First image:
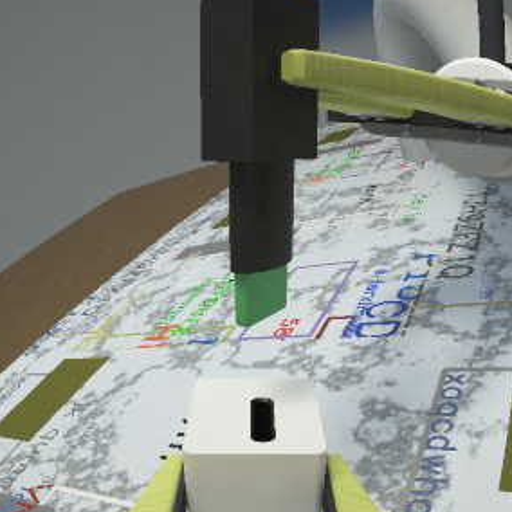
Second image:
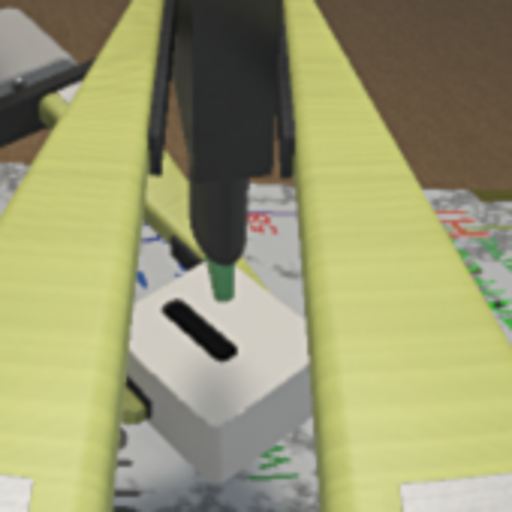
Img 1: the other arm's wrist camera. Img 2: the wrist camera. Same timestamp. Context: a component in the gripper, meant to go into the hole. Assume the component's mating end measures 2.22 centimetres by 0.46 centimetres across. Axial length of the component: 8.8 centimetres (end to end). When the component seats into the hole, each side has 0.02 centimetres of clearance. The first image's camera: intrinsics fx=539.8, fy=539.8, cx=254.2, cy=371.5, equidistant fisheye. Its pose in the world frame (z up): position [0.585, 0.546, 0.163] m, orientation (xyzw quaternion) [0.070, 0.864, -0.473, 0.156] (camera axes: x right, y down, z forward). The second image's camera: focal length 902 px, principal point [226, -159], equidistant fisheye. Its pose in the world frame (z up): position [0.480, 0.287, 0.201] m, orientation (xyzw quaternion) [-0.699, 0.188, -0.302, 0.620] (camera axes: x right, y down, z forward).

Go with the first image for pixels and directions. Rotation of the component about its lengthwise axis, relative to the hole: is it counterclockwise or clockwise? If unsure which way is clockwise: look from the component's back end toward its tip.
clockwise
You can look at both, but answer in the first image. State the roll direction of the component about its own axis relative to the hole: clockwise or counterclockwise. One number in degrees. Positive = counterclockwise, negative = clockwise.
-32
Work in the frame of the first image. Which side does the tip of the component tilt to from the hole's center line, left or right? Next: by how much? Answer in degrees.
0°
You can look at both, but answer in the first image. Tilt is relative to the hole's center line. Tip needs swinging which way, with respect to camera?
Away from the camera.
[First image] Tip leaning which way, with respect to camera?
Toward the camera.
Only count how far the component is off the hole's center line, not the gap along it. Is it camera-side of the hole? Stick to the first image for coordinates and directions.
No.
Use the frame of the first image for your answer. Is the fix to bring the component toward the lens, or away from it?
Toward the lens, 6.8 mm.
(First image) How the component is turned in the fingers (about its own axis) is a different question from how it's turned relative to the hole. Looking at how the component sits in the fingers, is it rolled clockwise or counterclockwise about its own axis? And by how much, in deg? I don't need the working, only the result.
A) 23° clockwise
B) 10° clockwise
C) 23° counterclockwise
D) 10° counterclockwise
D
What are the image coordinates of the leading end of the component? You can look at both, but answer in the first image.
[262, 315]
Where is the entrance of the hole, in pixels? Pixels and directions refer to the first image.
[262, 418]
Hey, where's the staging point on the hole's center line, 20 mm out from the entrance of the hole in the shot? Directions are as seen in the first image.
[263, 355]
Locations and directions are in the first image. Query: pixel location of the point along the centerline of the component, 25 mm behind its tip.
[262, 226]
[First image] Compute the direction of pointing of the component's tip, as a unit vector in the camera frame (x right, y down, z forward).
[0.00, 0.91, 0.42]
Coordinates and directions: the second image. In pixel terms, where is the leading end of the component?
[216, 267]
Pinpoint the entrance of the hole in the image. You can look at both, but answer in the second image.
[198, 329]
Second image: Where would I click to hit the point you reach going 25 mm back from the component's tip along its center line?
[217, 187]
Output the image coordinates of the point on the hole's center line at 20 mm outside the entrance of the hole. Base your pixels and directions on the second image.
[197, 277]
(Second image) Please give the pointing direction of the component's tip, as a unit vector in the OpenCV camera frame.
[-0.01, 0.93, 0.37]
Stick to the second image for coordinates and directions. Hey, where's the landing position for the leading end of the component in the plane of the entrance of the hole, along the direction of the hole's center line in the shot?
[217, 345]
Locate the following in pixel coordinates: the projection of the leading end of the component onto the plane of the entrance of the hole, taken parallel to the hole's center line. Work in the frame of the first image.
[261, 406]
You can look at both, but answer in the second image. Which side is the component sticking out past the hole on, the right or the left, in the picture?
right
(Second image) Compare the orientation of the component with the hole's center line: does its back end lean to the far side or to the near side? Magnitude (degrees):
1° to the near side
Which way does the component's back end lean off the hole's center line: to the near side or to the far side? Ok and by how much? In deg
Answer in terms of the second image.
1° to the near side
